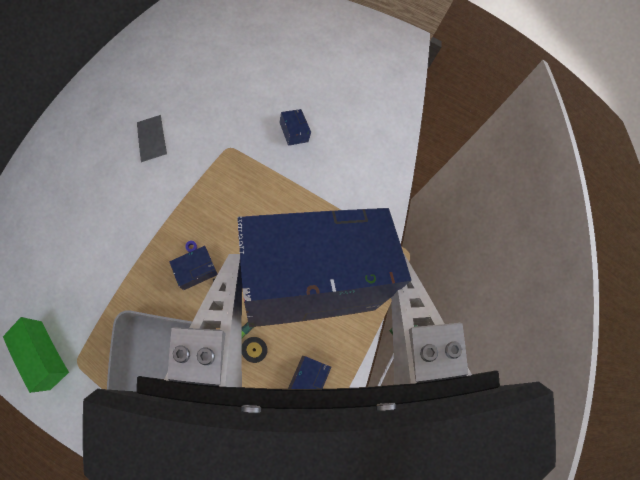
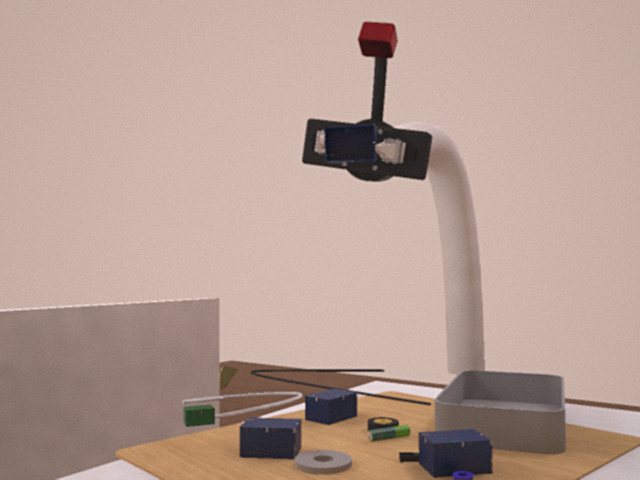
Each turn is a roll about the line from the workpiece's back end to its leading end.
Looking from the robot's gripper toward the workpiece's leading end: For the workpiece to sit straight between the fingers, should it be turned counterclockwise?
Yes
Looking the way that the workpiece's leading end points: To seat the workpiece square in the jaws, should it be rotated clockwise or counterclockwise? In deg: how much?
10° counterclockwise
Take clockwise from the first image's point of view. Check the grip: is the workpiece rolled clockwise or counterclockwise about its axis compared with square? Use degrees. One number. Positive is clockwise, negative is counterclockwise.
+10
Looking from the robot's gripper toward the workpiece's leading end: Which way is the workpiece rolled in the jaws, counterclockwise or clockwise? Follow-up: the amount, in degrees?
10° clockwise
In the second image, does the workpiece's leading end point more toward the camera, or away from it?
Toward
